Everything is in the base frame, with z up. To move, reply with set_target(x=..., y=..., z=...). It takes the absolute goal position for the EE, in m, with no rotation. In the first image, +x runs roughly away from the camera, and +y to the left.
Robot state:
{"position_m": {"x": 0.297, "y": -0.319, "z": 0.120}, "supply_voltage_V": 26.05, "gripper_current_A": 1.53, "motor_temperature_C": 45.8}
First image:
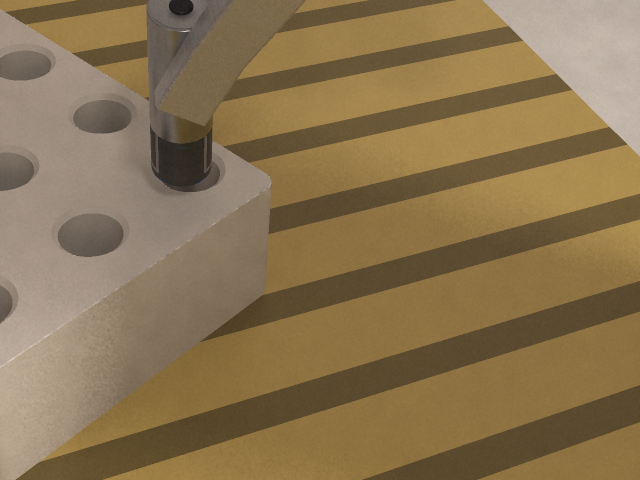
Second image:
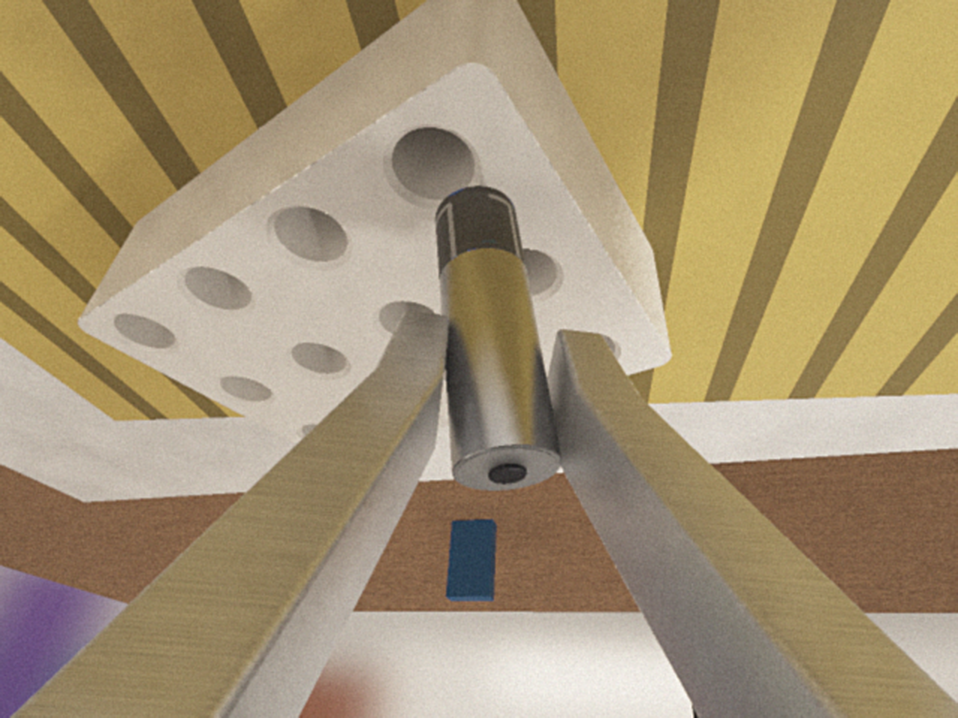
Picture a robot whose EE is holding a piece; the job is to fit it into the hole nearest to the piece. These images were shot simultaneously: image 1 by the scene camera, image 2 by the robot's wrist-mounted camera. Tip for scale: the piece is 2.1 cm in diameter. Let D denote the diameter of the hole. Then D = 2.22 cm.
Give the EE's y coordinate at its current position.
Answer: -0.319

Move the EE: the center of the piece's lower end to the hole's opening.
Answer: set_target(x=0.310, y=-0.320, z=0.108)
